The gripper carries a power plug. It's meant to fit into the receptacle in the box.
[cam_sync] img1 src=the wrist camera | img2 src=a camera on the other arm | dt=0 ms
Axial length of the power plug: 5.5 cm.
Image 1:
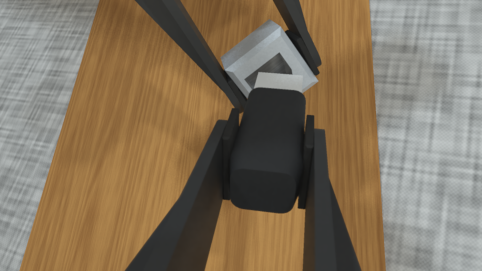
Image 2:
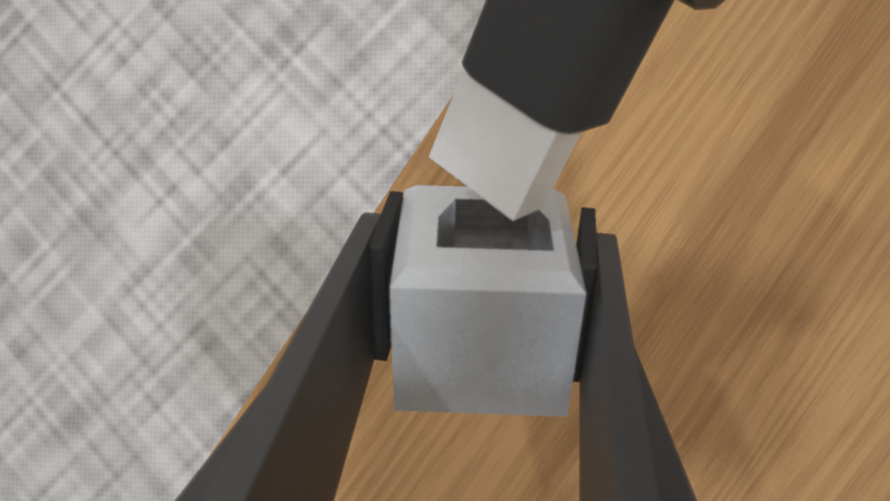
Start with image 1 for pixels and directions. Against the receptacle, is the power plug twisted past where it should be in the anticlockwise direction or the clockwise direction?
clockwise

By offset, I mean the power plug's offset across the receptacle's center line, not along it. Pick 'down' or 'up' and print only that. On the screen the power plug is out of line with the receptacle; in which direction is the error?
down

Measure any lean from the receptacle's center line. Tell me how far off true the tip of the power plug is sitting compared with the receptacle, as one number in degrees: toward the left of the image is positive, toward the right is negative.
-15°

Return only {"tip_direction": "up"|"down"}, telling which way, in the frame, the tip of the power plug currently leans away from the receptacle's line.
{"tip_direction": "up"}

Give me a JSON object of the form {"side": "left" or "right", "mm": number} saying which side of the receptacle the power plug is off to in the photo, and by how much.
{"side": "right", "mm": 1.8}

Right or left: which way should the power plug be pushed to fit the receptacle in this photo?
It should be pushed to the left.
